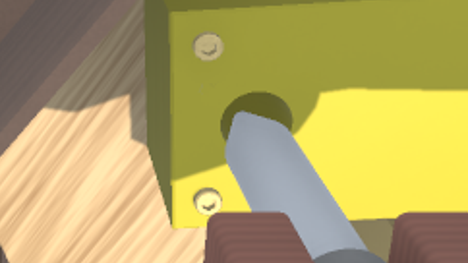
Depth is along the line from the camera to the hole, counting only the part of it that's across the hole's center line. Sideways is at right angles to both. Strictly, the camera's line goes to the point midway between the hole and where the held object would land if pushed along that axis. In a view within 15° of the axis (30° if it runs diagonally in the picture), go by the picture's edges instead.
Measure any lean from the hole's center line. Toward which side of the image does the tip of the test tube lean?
Left
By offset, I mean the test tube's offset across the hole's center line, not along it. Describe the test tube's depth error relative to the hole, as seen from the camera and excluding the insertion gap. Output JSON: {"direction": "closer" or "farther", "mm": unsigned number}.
{"direction": "closer", "mm": 6}
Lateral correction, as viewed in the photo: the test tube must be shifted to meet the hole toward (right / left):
Right
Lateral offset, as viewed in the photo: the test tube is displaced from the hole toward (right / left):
Left
